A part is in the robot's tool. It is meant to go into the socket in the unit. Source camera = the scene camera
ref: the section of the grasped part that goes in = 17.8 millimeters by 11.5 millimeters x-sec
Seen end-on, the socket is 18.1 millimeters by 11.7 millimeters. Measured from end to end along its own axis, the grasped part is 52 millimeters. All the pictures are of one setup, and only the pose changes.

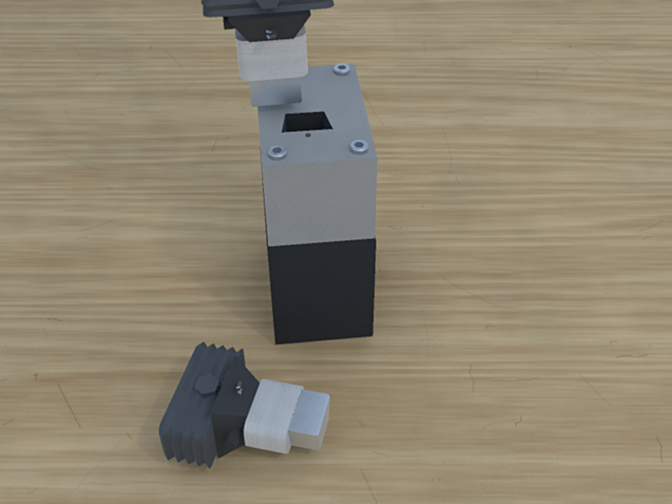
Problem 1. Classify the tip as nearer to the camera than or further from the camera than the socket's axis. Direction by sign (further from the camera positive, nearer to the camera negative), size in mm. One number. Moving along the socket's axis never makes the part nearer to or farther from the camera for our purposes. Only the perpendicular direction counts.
10

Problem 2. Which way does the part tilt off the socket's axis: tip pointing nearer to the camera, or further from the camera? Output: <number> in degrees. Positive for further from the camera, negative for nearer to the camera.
-2.7
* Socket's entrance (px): [306, 121]
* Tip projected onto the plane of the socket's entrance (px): [276, 106]
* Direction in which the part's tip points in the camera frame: [0.03, 0.77, 0.64]

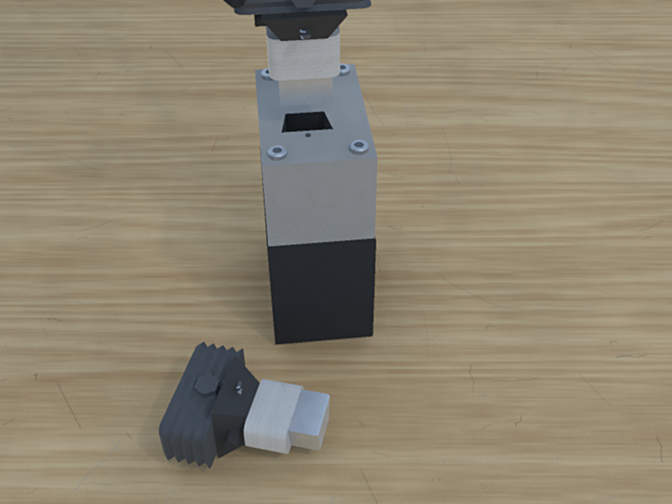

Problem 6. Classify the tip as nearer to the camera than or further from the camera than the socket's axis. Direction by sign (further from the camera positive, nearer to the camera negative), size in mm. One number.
0

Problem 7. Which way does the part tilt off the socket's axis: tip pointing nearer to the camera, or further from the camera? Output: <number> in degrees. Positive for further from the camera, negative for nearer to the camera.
0.0
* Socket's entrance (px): [306, 121]
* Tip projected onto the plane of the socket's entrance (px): [306, 121]
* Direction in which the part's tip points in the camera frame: [0.01, 0.74, 0.67]

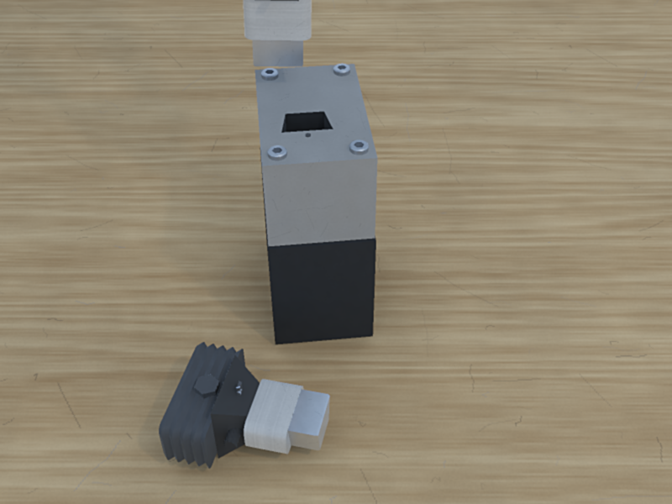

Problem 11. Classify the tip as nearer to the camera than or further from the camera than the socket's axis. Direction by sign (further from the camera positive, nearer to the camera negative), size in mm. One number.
25

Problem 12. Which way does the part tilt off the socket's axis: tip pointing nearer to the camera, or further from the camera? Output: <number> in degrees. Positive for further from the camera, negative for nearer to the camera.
-3.9
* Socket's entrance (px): [306, 121]
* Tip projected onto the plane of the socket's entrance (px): [280, 85]
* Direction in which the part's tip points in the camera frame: [-0.02, 0.79, 0.62]

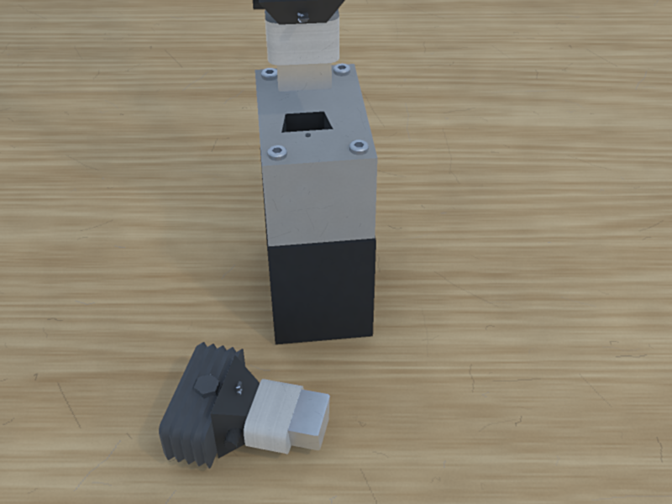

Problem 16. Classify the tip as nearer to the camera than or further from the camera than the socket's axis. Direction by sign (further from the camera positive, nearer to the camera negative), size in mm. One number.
0

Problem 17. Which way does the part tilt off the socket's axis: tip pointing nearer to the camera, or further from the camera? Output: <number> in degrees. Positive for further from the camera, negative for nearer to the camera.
0.0
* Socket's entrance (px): [306, 121]
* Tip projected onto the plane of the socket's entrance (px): [305, 121]
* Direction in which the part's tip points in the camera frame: [0.01, 0.74, 0.67]

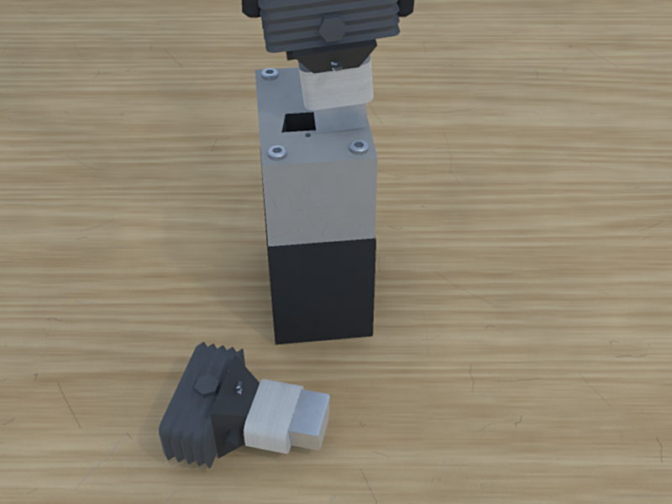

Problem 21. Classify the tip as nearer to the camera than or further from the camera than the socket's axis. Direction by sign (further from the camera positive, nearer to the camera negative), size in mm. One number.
-2

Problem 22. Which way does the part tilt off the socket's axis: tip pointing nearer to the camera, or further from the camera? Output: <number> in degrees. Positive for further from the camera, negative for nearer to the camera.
1.8
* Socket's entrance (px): [306, 121]
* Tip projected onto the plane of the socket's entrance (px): [340, 123]
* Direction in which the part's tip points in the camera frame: [0.09, 0.72, 0.69]

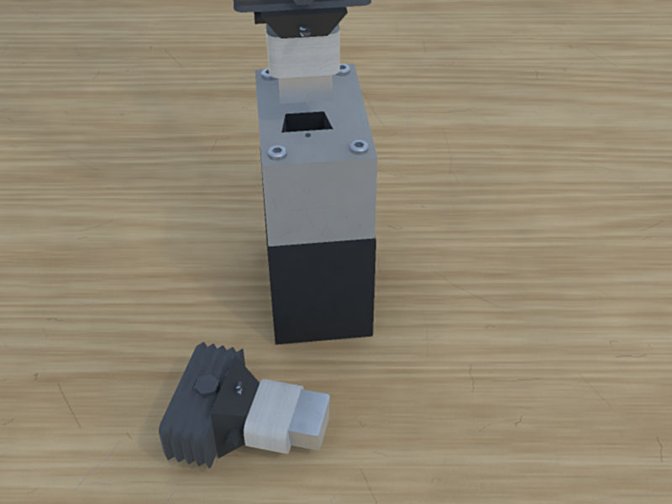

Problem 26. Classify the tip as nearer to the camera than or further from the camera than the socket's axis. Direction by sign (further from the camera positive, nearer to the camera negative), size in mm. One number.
0

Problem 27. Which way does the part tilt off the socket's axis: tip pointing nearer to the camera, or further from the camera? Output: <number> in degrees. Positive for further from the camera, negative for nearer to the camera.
0.0
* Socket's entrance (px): [306, 121]
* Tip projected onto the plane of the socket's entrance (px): [306, 121]
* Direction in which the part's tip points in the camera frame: [0.01, 0.74, 0.67]
